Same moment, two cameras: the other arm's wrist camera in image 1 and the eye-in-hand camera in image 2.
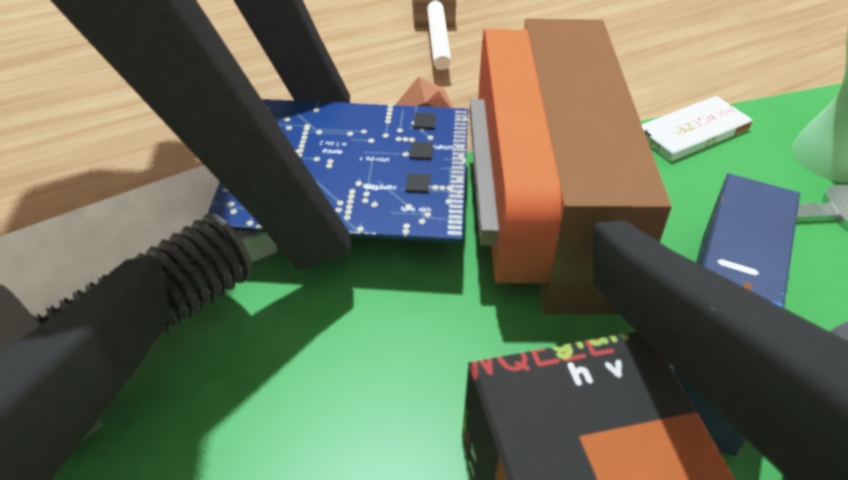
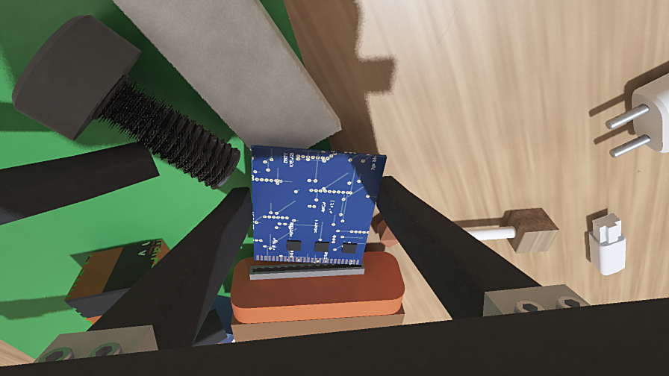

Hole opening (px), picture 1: (474, 165)
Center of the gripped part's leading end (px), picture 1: (465, 169)
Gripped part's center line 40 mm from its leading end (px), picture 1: (328, 162)
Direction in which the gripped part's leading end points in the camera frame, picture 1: [1.00, 0.05, -0.04]
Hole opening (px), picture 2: (307, 267)
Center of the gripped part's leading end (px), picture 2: (308, 261)
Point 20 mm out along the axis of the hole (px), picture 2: (307, 241)
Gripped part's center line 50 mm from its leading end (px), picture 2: (316, 187)
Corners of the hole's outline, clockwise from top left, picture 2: (252, 268), (360, 262), (361, 266), (252, 272)
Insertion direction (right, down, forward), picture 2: [-0.05, 0.79, 0.61]
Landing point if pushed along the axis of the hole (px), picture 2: (308, 264)
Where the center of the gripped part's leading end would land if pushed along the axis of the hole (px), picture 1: (474, 169)

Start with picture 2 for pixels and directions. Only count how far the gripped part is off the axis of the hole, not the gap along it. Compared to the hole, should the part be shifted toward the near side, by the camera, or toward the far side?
Toward the near side, 1.8 mm.

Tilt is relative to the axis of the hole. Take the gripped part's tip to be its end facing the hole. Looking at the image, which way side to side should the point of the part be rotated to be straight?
Right

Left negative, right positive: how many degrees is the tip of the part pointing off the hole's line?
-4.1°

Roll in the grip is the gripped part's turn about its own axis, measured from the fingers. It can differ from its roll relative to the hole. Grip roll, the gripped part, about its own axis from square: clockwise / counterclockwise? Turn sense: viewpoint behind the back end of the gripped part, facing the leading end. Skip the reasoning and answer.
Clockwise

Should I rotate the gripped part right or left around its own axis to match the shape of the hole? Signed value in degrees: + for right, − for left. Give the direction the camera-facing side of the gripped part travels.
3.1

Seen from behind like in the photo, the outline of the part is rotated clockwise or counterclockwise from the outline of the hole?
clockwise

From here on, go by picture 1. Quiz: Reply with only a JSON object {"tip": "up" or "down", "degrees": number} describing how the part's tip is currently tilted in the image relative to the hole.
{"tip": "down", "degrees": 2.4}

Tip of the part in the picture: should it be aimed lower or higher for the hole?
higher
